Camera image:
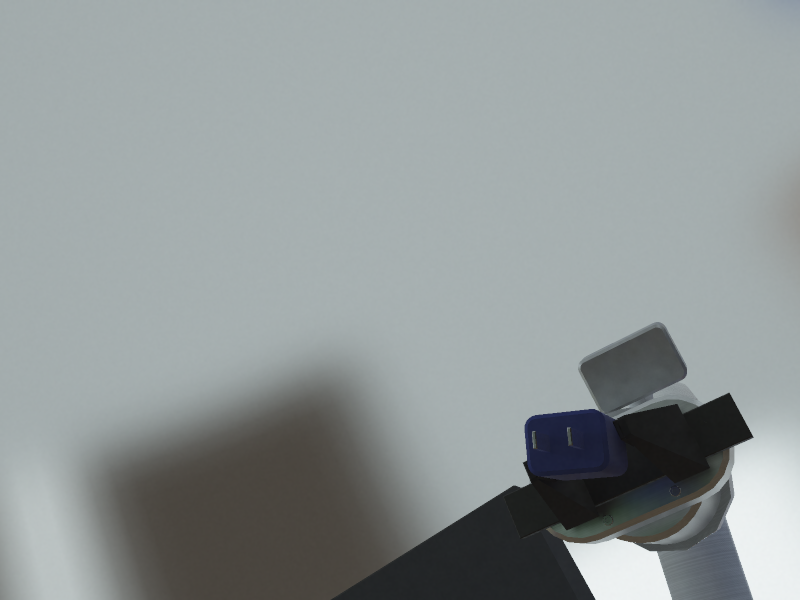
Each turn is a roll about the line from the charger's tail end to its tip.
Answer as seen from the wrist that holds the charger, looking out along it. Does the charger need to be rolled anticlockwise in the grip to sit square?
No
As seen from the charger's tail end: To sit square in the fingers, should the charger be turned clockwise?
Yes
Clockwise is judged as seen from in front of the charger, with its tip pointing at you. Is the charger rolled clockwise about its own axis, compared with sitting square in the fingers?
Yes
